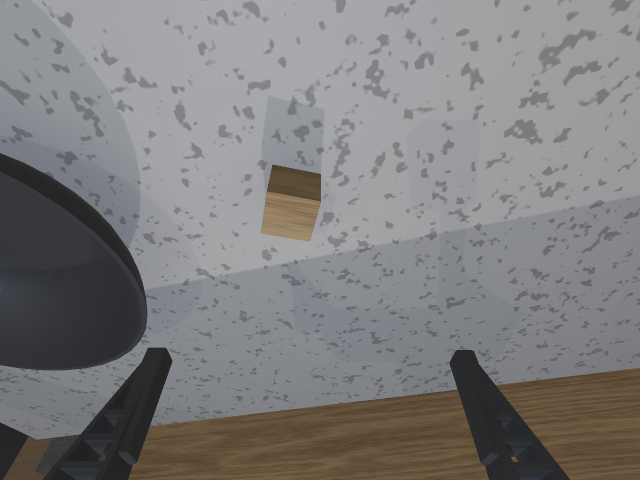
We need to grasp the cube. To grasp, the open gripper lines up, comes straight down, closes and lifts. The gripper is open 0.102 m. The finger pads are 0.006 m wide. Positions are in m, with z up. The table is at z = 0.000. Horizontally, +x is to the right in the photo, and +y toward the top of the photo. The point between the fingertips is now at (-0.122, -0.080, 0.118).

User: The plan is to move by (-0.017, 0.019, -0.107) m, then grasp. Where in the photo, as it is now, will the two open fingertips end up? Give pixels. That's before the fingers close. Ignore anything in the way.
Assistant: (193, 164) and (374, 167)

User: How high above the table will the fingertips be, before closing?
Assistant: 0.011 m

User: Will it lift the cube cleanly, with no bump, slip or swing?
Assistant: No

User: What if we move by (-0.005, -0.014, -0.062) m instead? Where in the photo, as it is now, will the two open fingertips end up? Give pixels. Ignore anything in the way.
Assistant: (206, 260) and (400, 263)

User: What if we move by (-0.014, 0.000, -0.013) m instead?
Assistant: (145, 323) and (406, 325)

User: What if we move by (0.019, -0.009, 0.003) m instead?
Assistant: (225, 374) and (498, 376)

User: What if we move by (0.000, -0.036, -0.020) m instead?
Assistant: (206, 356) and (420, 358)

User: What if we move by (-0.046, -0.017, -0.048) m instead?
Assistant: (117, 286) and (322, 288)

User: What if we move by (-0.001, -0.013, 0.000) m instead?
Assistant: (177, 372) and (441, 374)
